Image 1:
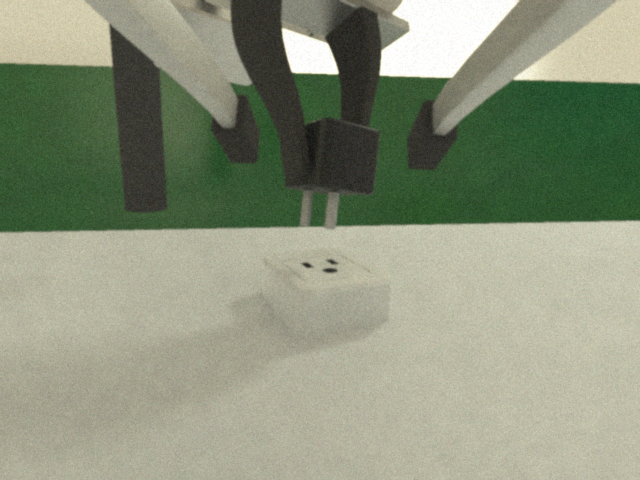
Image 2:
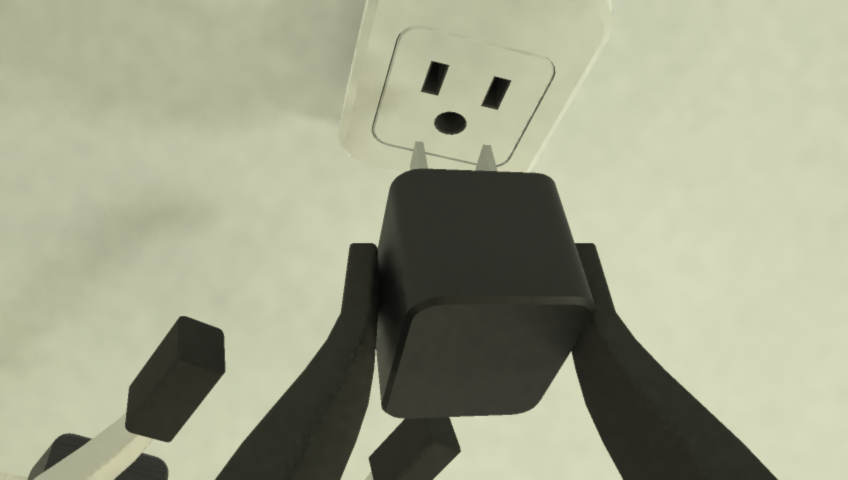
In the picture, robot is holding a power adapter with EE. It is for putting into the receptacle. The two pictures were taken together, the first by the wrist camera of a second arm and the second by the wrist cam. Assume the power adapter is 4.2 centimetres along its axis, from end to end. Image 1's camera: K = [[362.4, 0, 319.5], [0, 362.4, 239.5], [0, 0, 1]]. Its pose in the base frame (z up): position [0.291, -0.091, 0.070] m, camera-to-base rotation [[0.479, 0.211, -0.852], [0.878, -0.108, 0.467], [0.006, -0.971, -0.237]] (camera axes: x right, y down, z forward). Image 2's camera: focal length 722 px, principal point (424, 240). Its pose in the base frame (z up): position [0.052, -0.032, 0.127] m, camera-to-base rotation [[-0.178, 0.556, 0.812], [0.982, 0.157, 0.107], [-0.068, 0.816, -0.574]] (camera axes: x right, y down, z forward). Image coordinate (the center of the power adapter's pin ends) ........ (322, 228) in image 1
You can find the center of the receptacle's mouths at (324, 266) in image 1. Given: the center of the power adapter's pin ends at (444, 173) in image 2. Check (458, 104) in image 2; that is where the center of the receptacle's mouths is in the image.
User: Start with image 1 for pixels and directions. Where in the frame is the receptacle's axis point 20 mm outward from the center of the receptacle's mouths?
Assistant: (324, 223)

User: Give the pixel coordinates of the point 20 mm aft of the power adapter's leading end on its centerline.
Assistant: (327, 182)

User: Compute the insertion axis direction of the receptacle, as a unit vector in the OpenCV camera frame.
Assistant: [-0.01, 0.97, 0.24]

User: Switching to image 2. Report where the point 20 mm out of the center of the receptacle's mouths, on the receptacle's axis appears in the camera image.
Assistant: (453, 179)

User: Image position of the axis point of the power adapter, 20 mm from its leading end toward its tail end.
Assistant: (460, 255)

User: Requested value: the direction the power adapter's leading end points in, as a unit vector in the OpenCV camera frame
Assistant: [-0.12, -0.77, 0.63]

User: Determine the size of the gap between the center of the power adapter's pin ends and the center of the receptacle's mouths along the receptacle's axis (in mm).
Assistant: 18.1

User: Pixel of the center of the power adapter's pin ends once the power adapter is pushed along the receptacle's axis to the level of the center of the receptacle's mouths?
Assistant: (448, 106)

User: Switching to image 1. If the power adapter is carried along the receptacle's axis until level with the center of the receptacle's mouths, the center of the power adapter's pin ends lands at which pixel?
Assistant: (322, 267)

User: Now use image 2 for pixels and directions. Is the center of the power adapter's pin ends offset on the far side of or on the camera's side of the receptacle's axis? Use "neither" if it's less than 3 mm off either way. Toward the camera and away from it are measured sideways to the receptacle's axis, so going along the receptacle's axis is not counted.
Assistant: neither

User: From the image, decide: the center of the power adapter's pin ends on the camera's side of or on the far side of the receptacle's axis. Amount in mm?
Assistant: 0.9 mm to the far side

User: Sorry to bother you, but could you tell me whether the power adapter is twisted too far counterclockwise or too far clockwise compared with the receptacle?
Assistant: Counterclockwise

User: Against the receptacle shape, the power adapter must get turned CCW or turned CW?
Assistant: CW

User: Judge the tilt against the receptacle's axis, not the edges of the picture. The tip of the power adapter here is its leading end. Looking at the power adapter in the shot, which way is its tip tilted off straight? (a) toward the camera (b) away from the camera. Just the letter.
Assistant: b

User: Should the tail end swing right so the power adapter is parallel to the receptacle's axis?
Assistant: No

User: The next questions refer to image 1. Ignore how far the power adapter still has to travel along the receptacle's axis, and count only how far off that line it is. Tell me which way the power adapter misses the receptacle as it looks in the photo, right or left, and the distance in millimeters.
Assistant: Left, 0.9 millimeters

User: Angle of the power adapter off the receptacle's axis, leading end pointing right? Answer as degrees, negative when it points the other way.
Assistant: -6
